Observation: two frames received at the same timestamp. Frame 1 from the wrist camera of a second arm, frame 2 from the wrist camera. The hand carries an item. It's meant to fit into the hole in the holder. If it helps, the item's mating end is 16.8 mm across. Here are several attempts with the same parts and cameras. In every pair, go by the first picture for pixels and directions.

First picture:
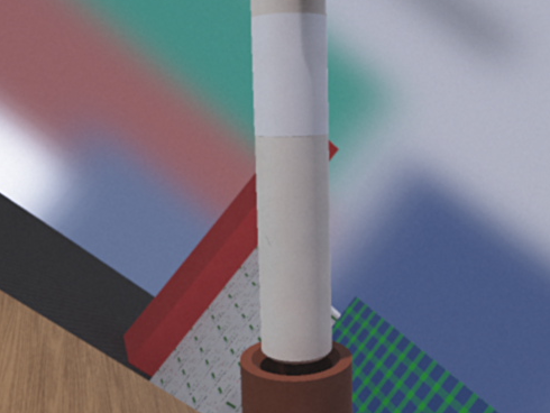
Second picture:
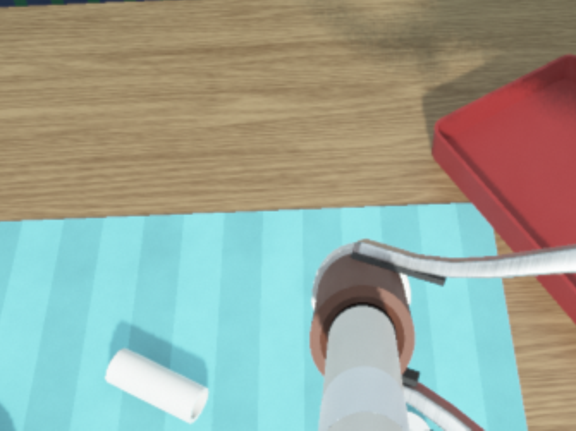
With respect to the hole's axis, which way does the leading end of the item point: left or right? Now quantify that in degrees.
0.0°
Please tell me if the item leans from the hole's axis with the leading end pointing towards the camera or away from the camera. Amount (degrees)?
0.1° towards
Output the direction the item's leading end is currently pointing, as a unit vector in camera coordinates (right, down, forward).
[0.02, 0.99, 0.13]

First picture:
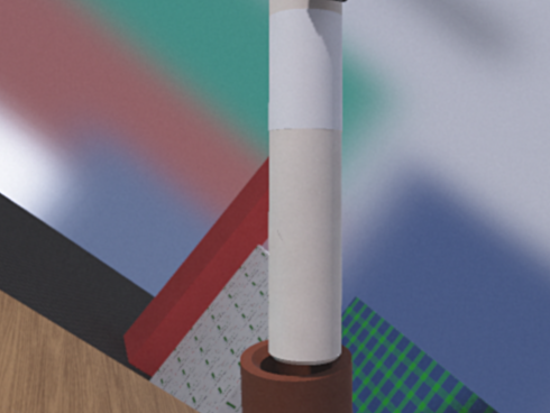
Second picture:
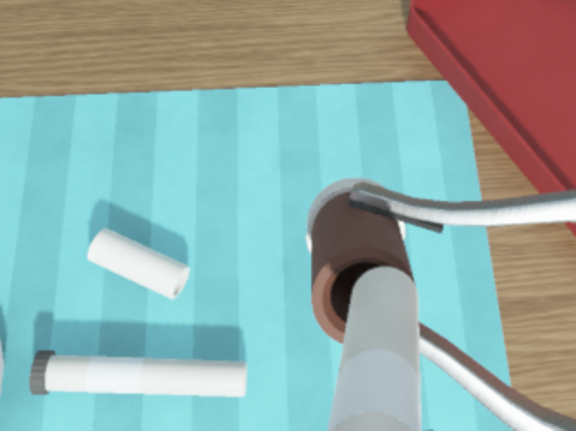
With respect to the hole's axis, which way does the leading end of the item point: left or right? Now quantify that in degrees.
1.4° left
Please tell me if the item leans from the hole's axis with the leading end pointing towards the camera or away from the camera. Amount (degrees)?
6.6° towards
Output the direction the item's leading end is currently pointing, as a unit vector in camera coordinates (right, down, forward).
[0.00, 1.00, 0.01]

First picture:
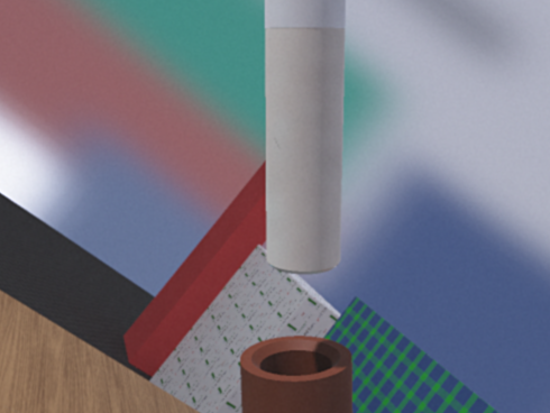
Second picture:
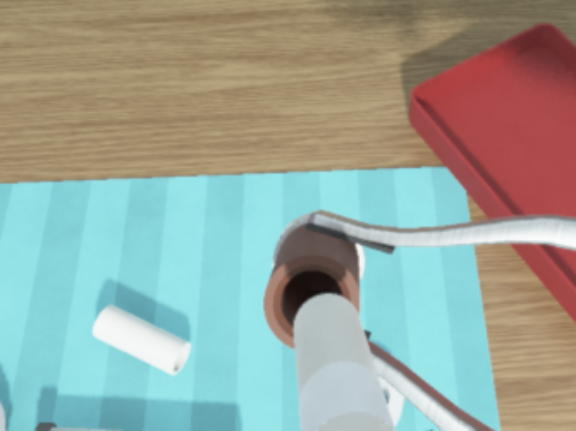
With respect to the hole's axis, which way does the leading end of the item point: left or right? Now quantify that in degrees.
1.6° left
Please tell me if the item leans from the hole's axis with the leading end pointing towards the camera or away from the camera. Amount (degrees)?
4.6° away
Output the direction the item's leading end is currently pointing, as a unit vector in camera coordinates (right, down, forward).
[0.00, 0.98, 0.21]

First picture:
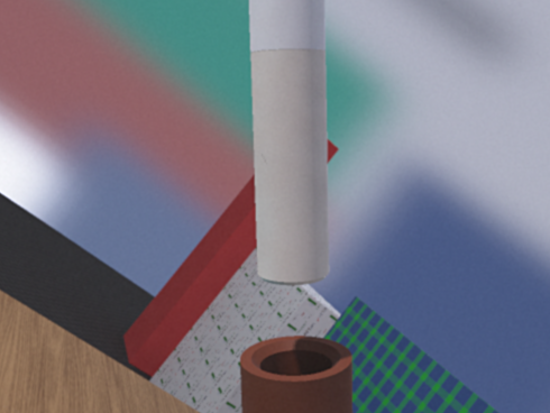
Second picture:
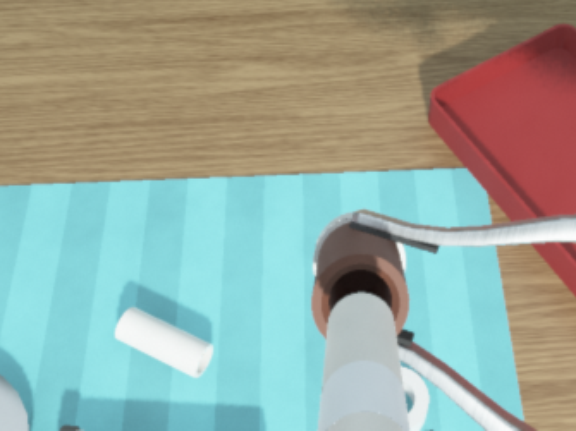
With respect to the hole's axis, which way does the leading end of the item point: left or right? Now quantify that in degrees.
0.0°
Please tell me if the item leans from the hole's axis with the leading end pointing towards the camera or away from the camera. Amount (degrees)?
0.0°
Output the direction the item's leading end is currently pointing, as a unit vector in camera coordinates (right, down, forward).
[0.02, 0.99, 0.13]

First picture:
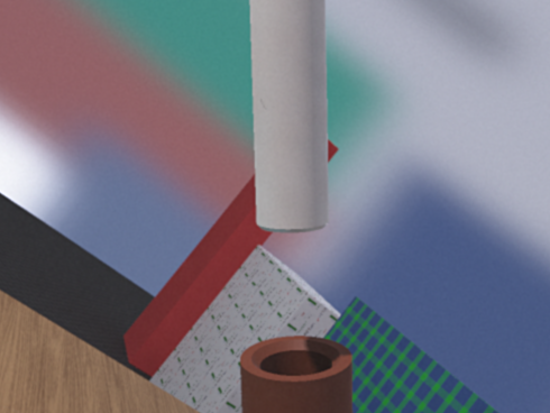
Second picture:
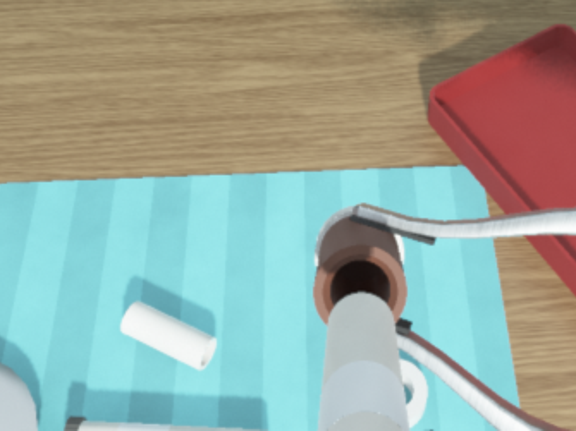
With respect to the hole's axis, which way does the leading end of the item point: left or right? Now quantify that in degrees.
0.0°
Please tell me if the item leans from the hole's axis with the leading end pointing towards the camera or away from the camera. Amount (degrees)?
0.0°
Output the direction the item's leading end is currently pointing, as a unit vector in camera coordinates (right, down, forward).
[0.02, 0.99, 0.13]

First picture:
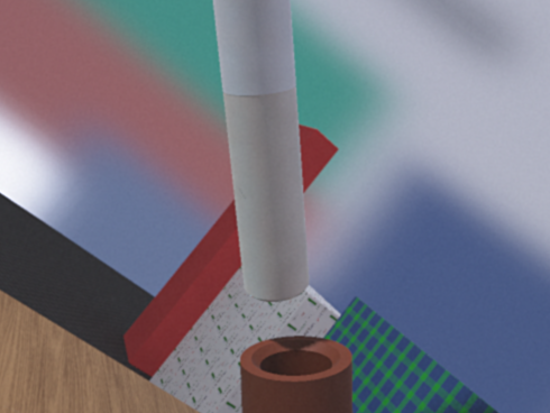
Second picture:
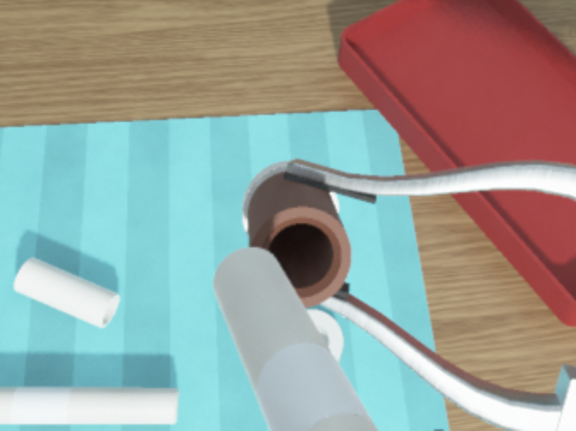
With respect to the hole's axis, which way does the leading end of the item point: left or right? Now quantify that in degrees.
2.9° right
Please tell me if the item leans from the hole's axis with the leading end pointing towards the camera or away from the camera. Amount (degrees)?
12.1° away
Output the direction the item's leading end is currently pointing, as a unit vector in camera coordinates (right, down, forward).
[0.07, 0.94, 0.33]
